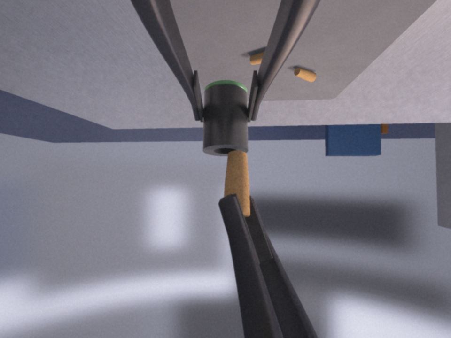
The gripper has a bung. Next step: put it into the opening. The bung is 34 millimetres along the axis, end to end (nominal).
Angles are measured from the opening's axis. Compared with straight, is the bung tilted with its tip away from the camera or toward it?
It's tilted with its tip away from the camera.
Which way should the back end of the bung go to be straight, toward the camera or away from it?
Away from the camera, by 13°.
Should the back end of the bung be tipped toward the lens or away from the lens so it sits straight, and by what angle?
Away from the lens, 13°
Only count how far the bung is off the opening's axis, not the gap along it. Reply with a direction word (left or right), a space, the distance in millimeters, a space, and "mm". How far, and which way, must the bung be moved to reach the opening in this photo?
left 6.9 mm
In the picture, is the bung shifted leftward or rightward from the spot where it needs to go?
It's shifted rightward.
